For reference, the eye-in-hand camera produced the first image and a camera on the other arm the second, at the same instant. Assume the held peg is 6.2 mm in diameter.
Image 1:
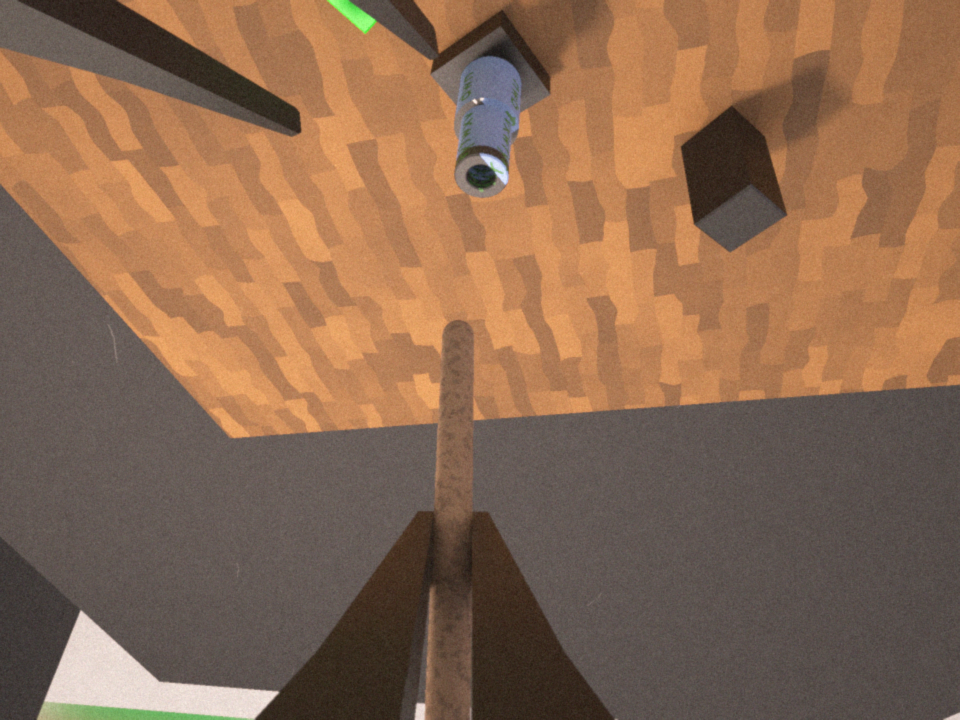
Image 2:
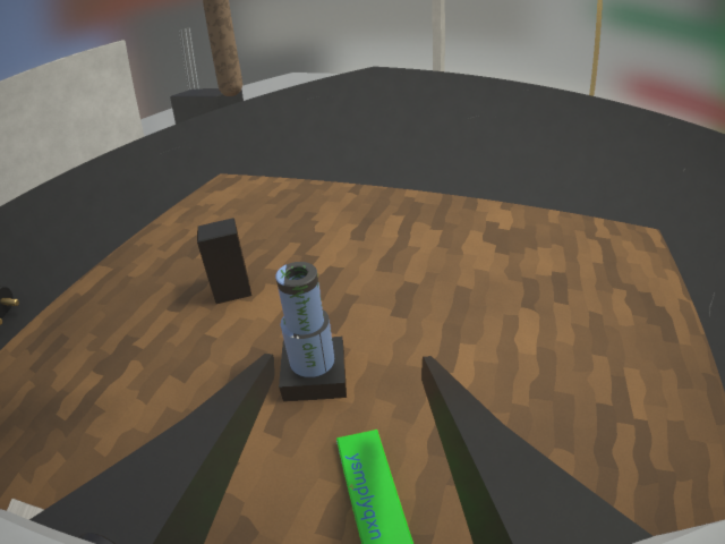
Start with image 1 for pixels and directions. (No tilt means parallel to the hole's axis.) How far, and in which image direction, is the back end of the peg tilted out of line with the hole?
4° to the right
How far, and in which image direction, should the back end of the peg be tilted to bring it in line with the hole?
4° to the left
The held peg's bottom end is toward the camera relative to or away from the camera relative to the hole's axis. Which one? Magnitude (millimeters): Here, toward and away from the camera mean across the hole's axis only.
Toward, 13 mm
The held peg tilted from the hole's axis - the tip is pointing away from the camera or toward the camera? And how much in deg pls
Away, 1°
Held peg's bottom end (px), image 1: (458, 324)
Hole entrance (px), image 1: (481, 177)
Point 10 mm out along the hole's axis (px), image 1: (478, 202)
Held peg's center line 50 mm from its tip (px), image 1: (451, 571)
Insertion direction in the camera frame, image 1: [0.07, -0.78, 0.62]
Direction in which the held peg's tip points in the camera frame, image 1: [0.00, -0.78, 0.62]
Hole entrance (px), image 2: (296, 272)
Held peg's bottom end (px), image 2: (232, 95)
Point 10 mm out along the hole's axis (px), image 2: (292, 247)
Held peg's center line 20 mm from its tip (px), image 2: (218, 19)
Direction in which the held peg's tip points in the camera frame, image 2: [0.10, 0.83, 0.55]
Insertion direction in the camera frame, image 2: [0.05, 0.81, 0.58]
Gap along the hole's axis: 62 mm
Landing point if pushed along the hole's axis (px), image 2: (270, 294)
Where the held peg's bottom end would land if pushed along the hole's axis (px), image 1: (479, 132)
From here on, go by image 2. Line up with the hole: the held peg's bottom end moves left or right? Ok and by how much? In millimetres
Right, 10 mm
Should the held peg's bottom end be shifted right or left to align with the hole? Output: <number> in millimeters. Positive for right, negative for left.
+10
